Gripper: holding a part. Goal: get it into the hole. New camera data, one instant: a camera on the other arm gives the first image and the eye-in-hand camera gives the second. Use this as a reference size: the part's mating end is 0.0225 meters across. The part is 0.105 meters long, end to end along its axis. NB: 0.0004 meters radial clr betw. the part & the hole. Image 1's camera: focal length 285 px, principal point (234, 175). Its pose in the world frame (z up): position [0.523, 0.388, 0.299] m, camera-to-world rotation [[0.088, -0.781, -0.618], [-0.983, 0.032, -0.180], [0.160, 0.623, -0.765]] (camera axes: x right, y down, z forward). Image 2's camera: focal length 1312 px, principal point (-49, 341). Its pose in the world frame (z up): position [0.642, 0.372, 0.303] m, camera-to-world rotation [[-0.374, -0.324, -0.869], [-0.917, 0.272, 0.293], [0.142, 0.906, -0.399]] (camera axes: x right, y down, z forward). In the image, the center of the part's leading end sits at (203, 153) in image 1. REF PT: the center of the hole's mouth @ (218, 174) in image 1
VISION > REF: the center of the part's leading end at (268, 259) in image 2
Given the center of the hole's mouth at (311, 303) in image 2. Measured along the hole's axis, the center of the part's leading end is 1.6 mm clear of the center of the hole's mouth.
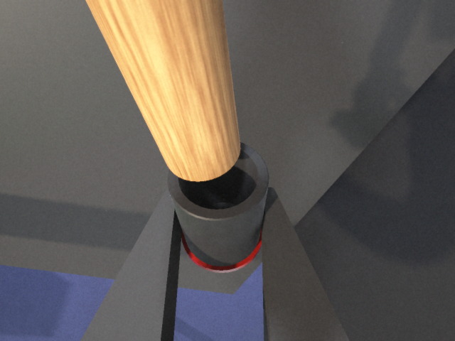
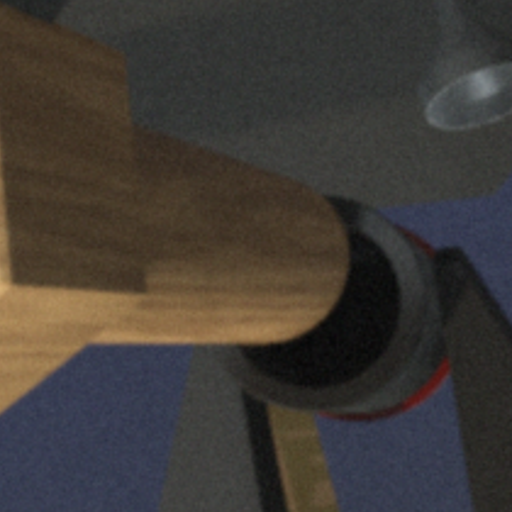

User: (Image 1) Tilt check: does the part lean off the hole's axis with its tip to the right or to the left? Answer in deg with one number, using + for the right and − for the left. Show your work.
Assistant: Tip at (203, 153)
30 mm back along its center line: (178, 67)
If it were straight, that would be at (191, 63)
The difference has a component of 14.1 px to the left
At about 4.66 px/mm, that's 14.1 / 4.66 = 3.0 mm
Its rear end leans asin(3.0 / 30) = 6° that way, so its tip points to the right
Final answer: 6
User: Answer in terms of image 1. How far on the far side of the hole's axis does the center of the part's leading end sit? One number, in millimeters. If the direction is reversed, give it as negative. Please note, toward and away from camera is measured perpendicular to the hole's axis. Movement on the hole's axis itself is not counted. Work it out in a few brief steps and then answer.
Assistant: Tip at (203, 153), hole at (218, 174)
Gap along the axis ≈ 1.6 mm
Pushed straight in, it lands at (204, 157)
Its miss has a component of 18.7 px further from the camera
Scale that way ≈ 2.62 px/mm
Offset = 18.7 / 2.62 = 7.1 mm
Final answer: 7.1
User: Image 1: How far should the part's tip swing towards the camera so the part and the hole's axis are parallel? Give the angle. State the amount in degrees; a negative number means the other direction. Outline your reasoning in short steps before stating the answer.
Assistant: If it were straight, the part would be seen about 41° from end-on
It's seen about 40° from end-on
Its rear end leans 41 - 40 = 1° nearer to the camera, so its tip points further from the camera
Final answer: 1
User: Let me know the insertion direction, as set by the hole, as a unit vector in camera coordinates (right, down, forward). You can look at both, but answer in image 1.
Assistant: [0.00, 0.59, 0.81]
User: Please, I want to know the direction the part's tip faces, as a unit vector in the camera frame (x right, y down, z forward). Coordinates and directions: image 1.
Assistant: [0.10, 0.56, 0.82]
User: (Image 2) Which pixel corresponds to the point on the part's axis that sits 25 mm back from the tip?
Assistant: (203, 248)
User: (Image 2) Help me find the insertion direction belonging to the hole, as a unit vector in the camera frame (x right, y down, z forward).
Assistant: [0.44, 0.05, 0.90]
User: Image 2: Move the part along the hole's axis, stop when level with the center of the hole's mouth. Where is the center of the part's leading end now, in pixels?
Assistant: (271, 261)
